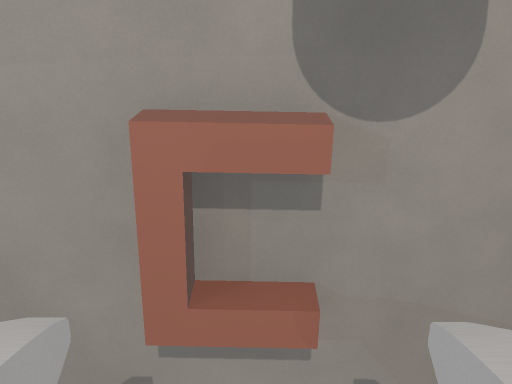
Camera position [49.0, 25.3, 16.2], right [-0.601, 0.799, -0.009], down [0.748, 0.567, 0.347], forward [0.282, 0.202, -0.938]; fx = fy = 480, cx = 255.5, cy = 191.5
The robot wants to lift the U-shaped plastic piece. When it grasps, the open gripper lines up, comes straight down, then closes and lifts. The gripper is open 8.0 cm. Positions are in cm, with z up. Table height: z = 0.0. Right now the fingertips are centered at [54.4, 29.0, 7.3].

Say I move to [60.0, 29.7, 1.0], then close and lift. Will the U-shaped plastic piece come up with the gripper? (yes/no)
no

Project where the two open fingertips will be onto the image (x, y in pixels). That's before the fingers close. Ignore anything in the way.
[74, 334] and [284, 337]
